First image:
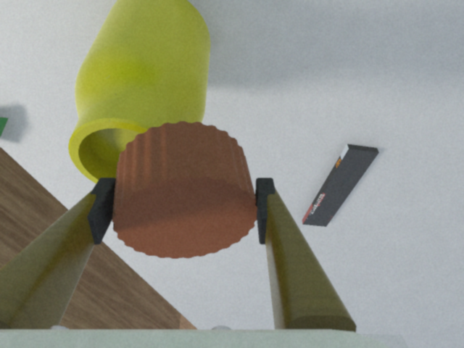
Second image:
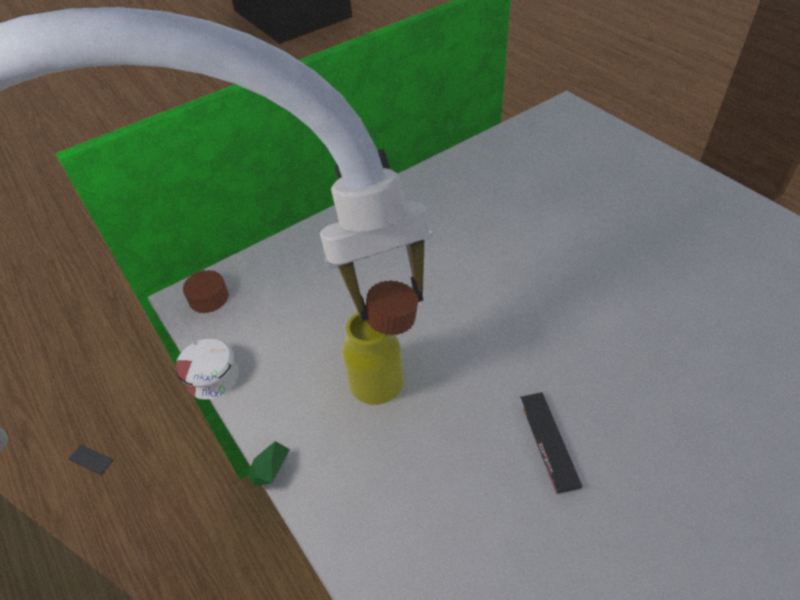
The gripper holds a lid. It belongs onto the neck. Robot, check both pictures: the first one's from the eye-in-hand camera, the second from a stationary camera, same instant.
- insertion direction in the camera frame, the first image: [0.00, -0.76, 0.66]
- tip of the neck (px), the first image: (125, 162)
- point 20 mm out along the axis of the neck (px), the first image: (116, 196)
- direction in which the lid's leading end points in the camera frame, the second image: [-0.09, 0.70, 0.71]
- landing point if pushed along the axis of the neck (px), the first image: (184, 162)
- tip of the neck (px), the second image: (368, 326)

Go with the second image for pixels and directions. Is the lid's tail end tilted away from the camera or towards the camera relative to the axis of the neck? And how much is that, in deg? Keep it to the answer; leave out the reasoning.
2° away

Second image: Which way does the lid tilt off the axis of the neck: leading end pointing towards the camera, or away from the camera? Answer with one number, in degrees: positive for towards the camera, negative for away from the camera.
2
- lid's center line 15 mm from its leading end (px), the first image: (185, 196)
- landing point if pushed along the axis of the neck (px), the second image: (390, 318)
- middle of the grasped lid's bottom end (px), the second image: (390, 316)
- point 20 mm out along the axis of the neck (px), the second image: (366, 314)
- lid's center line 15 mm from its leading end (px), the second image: (391, 307)
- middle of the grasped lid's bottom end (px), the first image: (183, 170)
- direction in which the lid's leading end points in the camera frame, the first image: [-0.15, -0.75, 0.65]

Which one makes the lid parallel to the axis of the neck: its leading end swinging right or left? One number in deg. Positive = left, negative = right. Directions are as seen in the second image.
-8

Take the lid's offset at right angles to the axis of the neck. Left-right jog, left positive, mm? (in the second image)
26 mm

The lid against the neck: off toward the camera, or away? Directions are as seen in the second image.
away

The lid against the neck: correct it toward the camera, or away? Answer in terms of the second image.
toward the camera

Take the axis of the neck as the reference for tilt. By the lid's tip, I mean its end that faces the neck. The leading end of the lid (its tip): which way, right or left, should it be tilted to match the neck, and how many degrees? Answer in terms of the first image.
Right, 8°

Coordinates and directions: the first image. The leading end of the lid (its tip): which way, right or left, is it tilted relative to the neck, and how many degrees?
Left, 8°
